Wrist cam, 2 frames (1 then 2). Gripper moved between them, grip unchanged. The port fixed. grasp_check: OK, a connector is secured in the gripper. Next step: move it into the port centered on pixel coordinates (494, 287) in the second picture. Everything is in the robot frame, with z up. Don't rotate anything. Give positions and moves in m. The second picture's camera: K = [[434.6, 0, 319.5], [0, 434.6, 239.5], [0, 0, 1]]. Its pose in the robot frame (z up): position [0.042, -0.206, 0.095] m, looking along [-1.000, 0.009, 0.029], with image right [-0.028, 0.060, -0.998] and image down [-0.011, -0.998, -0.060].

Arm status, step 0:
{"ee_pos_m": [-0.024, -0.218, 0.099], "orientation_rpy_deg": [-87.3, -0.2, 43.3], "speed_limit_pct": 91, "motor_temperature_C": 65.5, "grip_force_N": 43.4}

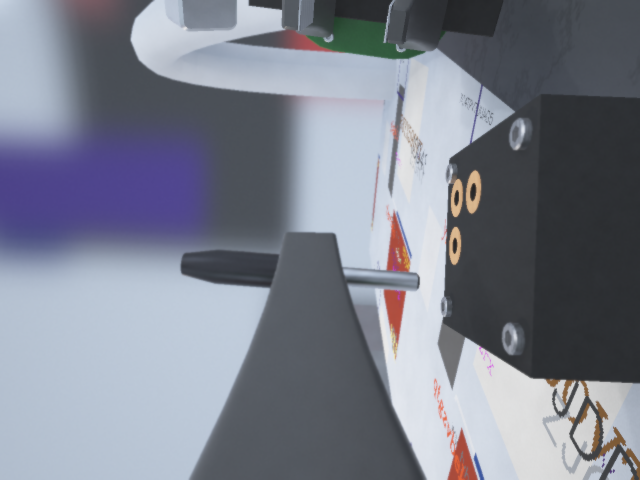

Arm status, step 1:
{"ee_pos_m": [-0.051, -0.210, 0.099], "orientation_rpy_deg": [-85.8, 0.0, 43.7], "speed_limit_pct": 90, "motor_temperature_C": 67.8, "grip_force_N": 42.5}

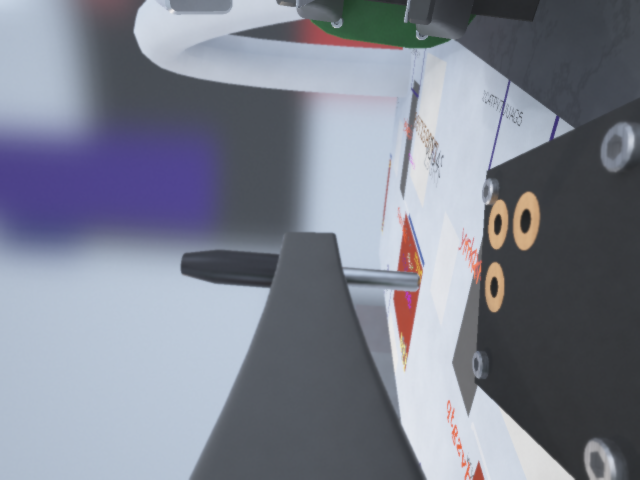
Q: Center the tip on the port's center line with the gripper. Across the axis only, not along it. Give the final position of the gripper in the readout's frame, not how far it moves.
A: [-0.051, -0.210, 0.099]
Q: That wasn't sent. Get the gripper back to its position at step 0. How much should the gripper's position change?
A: [0.027, -0.008, 0.000]
